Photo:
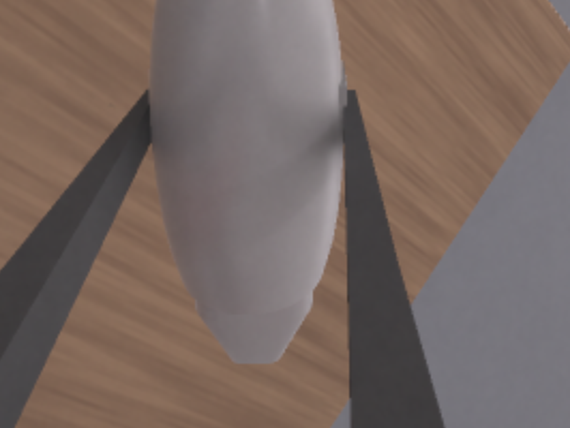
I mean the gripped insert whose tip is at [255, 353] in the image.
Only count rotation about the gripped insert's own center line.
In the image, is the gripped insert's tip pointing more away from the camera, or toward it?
away

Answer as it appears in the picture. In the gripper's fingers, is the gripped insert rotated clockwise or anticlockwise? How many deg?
anticlockwise, 3 degrees
